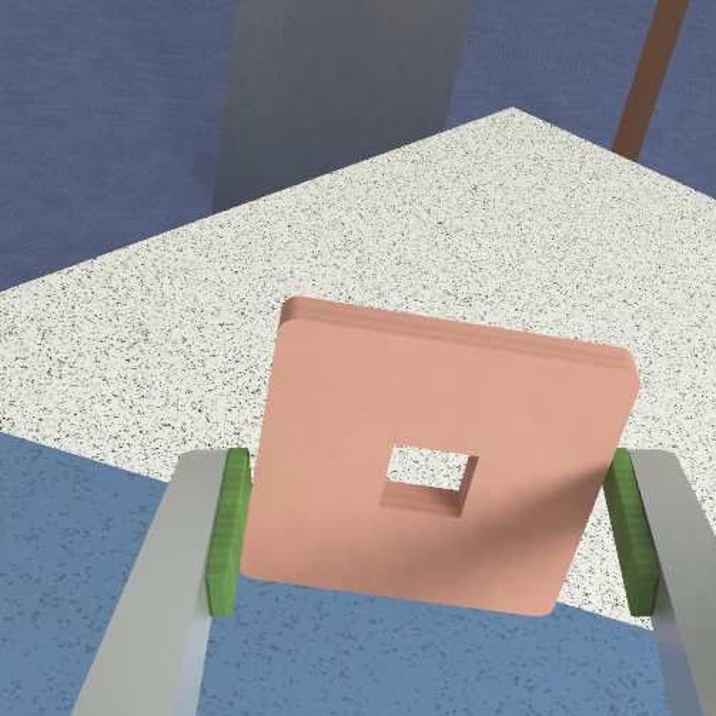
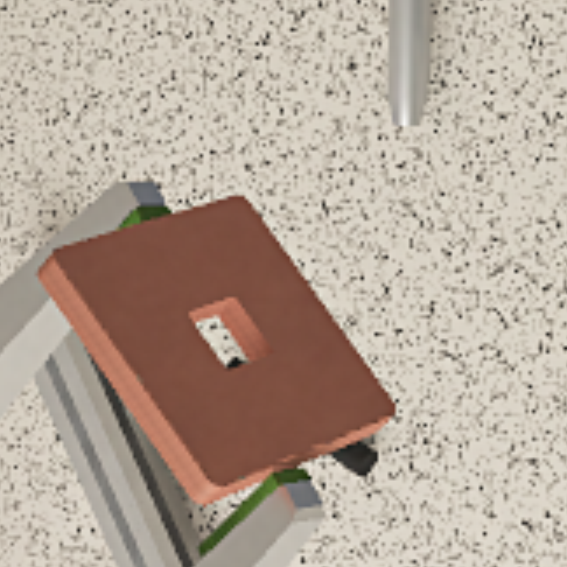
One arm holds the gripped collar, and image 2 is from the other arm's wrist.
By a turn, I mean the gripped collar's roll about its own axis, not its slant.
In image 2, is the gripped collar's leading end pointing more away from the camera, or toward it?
toward
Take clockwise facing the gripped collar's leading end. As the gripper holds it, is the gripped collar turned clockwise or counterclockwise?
counterclockwise
